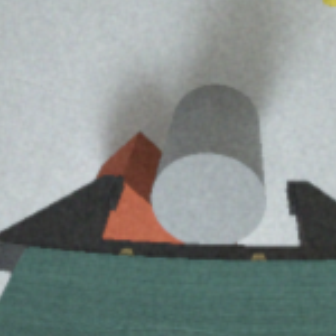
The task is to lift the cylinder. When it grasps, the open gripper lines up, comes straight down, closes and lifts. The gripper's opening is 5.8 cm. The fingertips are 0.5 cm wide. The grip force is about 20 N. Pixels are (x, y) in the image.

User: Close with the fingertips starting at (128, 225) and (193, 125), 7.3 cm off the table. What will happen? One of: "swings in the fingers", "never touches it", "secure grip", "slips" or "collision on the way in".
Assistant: slips
